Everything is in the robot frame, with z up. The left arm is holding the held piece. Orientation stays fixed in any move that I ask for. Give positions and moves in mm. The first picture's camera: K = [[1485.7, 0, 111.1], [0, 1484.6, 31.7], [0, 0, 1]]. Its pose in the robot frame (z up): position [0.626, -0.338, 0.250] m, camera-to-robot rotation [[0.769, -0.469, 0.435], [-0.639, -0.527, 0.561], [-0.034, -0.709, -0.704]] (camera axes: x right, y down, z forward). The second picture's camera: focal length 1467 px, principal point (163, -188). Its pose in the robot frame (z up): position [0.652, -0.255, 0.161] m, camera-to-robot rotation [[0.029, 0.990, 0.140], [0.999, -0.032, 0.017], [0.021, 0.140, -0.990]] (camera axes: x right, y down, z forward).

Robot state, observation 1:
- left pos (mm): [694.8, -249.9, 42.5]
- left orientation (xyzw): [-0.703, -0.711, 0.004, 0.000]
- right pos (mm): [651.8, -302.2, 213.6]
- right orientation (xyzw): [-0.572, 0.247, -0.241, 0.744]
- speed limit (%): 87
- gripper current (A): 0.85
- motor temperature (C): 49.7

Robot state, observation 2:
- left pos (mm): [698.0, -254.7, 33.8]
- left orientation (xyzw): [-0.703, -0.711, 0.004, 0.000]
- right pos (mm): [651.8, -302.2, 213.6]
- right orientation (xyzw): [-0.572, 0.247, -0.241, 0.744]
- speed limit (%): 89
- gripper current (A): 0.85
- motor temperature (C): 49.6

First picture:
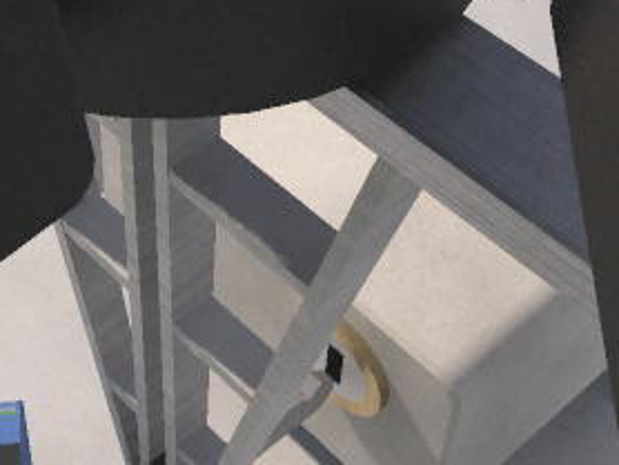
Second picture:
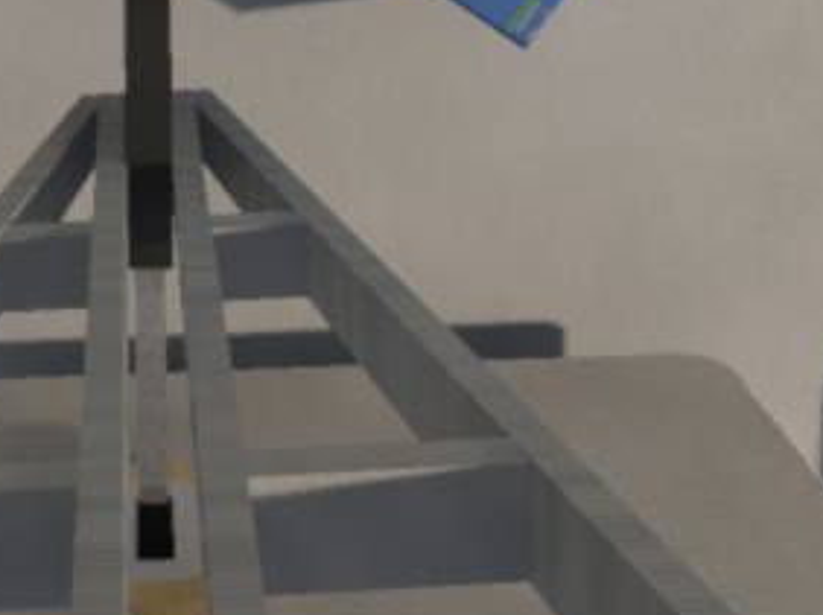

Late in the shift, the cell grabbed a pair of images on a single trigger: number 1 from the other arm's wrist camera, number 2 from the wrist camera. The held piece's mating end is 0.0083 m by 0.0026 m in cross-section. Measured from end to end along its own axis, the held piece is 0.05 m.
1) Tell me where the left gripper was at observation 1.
[694.8, -249.9, 42.5]

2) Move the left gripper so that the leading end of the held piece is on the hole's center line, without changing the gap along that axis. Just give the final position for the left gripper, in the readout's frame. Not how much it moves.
[698.0, -254.6, 36.7]

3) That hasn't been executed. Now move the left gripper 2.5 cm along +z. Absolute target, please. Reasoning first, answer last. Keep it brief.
Now at [698.0, -254.7, 33.8]
Move by [0.0, 0.0, 25.0]
x: 698.0 + 0.0 = 698.0
y: -254.7 + 0.0 = -254.7
z: 33.8 + 25.0 = 58.8
=> [698.0, -254.7, 58.8]
